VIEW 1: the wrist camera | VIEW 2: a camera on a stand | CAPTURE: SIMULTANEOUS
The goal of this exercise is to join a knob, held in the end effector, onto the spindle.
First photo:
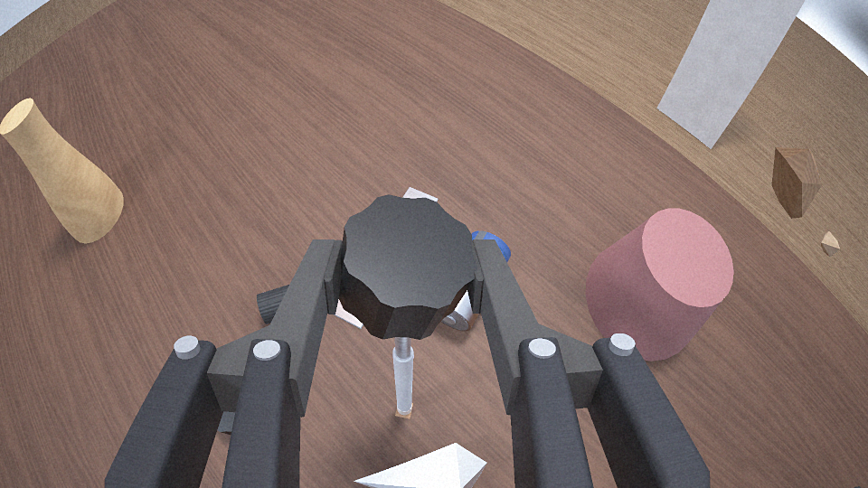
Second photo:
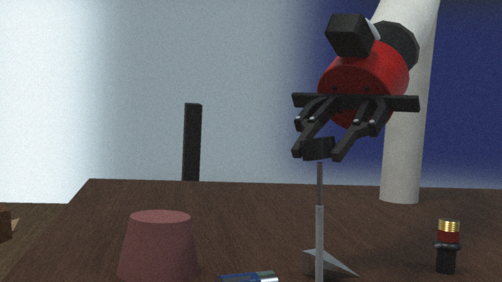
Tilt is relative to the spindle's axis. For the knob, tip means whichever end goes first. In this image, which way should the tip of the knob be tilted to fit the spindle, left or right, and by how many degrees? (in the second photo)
Left, 9 degrees

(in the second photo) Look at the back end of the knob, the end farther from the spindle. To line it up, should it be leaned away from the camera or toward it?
Toward it

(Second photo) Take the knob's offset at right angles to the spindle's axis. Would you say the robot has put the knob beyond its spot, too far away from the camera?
No

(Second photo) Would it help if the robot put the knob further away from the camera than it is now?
Yes
